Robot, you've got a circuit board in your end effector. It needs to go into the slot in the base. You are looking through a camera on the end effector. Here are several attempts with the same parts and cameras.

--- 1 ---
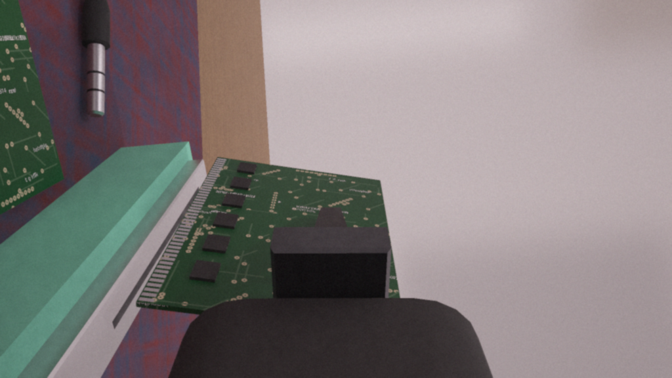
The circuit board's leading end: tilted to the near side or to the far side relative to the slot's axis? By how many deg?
near side, 5°

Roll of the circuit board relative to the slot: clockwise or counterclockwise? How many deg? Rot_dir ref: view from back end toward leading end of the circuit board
counterclockwise, 4°

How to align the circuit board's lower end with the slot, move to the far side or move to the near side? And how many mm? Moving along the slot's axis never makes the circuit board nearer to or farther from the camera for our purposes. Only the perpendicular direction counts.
far side, 8 mm

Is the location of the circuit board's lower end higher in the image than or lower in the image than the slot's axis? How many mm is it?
higher, 8 mm

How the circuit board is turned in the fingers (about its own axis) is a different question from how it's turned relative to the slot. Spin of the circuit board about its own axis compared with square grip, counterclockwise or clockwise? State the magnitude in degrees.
0°

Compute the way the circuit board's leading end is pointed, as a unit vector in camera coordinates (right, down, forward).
[-0.99, -0.14, -0.06]

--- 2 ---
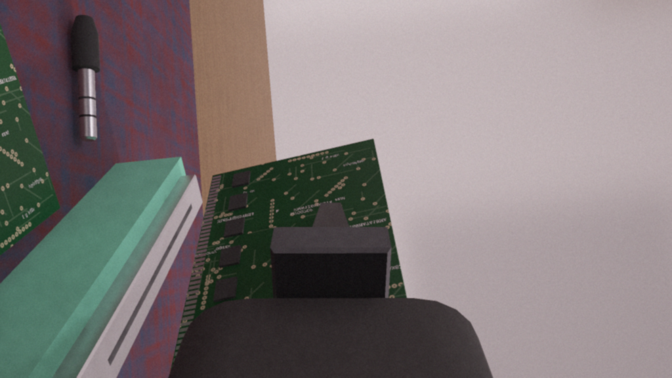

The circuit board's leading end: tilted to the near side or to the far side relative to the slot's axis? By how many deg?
far side, 4°

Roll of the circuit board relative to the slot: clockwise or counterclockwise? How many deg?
counterclockwise, 13°

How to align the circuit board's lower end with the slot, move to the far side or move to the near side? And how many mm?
far side, 10 mm

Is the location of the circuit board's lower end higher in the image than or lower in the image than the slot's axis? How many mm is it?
higher, 1 mm

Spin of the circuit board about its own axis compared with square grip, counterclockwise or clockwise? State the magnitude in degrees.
counterclockwise, 13°

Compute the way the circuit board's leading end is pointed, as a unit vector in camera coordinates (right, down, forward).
[-0.97, 0.21, 0.10]

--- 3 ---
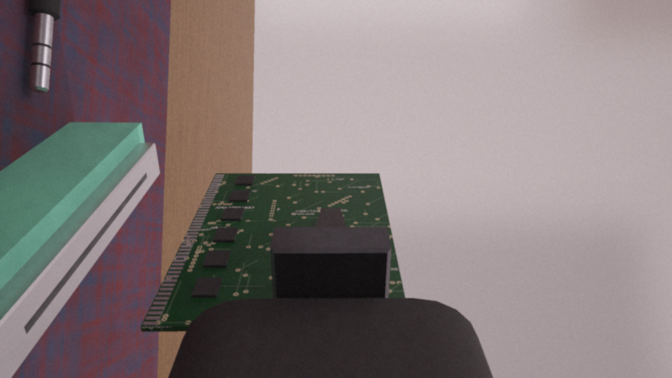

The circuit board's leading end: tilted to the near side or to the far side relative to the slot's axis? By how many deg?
0°

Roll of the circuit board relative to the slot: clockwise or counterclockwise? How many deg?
0°

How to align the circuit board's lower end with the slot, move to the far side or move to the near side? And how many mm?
0 mm

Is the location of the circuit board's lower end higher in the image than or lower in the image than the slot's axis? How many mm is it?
0 mm

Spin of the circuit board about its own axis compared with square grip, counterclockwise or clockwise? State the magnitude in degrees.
0°

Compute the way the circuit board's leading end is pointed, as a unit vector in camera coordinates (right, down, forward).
[-1.00, 0.00, -0.01]

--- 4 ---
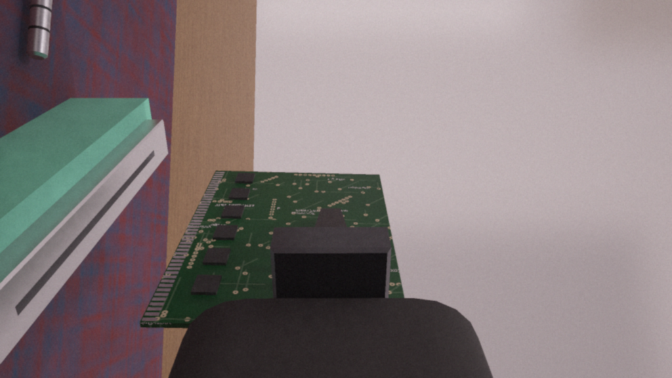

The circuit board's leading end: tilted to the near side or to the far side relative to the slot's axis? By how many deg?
near side, 1°

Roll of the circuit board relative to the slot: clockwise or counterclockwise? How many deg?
counterclockwise, 1°

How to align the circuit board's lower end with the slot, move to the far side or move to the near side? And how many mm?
near side, 18 mm

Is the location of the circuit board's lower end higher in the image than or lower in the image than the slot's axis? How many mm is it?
lower, 6 mm

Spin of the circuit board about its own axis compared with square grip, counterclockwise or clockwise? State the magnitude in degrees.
0°

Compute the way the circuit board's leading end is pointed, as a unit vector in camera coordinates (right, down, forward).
[-1.00, -0.02, -0.02]

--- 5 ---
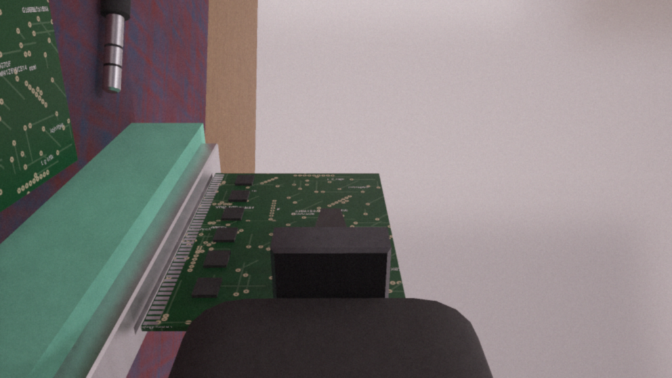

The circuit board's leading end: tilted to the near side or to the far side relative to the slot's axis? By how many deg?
0°

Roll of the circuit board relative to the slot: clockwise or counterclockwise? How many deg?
0°

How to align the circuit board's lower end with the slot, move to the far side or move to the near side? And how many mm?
0 mm

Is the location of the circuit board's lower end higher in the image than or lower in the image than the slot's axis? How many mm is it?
0 mm

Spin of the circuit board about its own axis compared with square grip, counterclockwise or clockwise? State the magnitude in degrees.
0°

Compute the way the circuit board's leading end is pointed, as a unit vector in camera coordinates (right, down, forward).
[-1.00, 0.00, -0.01]

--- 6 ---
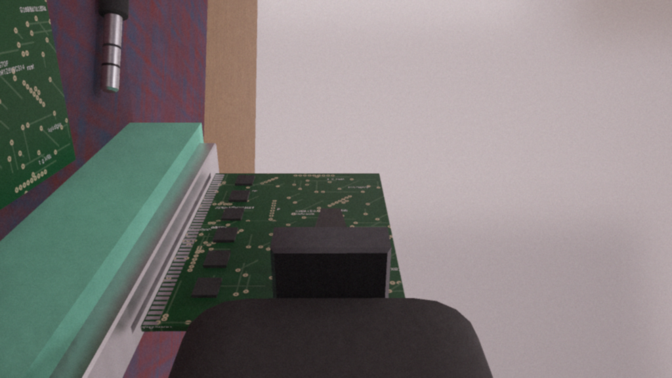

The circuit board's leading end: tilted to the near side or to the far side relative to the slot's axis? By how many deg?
0°

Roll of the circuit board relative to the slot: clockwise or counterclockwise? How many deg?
0°

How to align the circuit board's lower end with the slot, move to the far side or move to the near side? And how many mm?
0 mm

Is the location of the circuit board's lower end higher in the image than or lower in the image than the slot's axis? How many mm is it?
0 mm

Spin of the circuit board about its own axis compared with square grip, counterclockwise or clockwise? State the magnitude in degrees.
0°

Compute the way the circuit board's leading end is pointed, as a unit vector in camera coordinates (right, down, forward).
[-1.00, 0.00, -0.01]

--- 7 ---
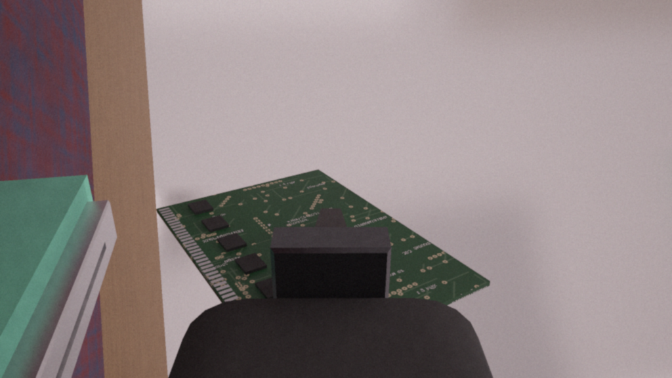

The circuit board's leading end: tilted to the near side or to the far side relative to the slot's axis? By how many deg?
near side, 17°

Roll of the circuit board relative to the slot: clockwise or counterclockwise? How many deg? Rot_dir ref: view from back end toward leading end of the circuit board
0°

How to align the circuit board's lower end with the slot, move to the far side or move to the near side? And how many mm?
near side, 18 mm

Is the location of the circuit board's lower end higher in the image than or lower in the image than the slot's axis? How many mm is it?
higher, 14 mm

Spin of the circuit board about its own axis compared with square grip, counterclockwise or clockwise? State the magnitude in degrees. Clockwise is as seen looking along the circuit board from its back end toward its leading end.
0°

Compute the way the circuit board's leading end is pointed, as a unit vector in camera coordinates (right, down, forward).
[-0.84, 0.23, -0.50]

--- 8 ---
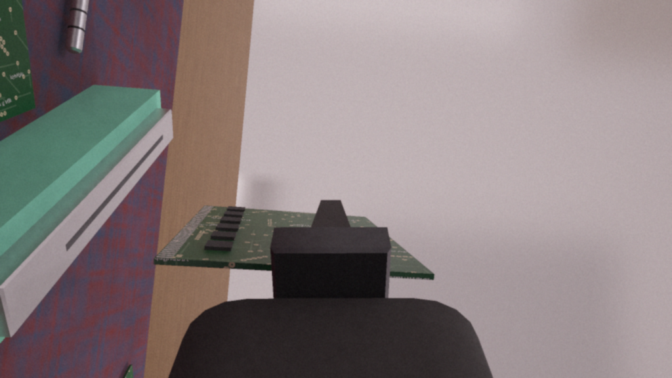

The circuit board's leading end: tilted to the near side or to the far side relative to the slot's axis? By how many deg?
near side, 6°

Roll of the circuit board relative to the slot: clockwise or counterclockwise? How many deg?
clockwise, 21°

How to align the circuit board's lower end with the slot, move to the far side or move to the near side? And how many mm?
far side, 27 mm

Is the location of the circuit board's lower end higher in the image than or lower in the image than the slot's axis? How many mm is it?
lower, 14 mm

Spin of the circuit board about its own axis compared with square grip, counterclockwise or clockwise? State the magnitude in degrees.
clockwise, 20°

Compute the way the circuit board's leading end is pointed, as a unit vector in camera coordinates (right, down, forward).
[-0.99, -0.08, -0.14]
